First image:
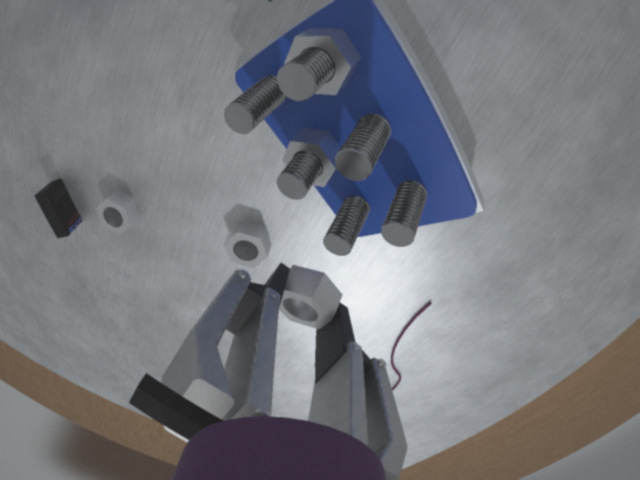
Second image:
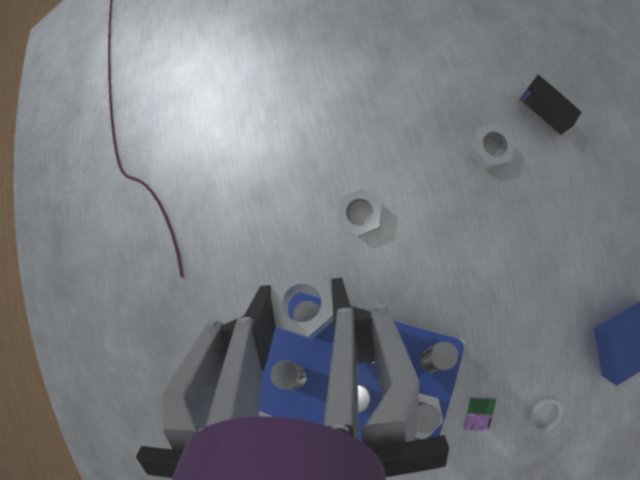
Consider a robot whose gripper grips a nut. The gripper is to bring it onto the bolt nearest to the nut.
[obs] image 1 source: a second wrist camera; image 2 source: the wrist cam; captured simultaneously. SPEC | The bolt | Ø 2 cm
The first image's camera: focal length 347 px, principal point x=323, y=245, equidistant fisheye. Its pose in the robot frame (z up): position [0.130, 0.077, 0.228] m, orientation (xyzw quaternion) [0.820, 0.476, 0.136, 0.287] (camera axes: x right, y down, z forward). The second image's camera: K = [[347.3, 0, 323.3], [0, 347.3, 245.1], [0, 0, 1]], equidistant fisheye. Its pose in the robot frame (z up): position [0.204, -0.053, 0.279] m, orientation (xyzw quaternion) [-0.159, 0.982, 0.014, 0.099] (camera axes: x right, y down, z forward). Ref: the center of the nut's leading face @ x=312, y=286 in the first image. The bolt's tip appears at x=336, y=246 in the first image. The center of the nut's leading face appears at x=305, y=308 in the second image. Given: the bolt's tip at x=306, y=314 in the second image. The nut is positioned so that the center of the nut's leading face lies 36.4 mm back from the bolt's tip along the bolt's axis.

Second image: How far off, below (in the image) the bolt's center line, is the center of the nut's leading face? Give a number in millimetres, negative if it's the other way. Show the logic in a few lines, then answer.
Leading end at x=305, y=308, bolt at x=306, y=314
Gap along the axis ≈ 36.4 mm
Pushed straight on, it lands at x=312, y=320
Its miss has a component of 6.2 px toward the bottom of the picture
Scale that way ≈ 1.43 px/mm
Offset = 6.2 / 1.43 = 4.3 mm
Final answer: 4.3

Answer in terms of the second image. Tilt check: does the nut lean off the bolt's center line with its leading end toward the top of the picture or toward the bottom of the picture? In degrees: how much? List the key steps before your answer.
Leading end at x=305, y=308
10 mm back along its center line: x=303, y=305
If it were straight, that would be at x=303, y=304
The difference has a component of 0.7 px toward the bottom of the picture
At about 1.76 px/mm, that's 0.7 / 1.76 = 0.4 mm
Its rear end leans asin(0.4 / 10) = 2° that way, so its leading end points toward the top of the picture
Final answer: up, 2 deg

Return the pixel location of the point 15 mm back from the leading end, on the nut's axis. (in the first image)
x=301, y=307

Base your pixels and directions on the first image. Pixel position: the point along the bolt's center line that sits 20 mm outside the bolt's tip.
x=324, y=270

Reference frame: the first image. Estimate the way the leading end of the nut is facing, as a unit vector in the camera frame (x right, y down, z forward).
[0.37, -0.70, 0.61]

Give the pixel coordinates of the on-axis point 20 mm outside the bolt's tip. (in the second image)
x=303, y=307

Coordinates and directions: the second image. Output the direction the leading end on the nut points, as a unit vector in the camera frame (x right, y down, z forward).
[0.07, 0.36, 0.93]

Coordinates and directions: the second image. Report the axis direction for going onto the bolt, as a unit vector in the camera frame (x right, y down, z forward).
[0.07, 0.39, 0.92]

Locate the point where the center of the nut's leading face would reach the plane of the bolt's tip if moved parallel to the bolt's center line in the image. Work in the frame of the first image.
x=335, y=240
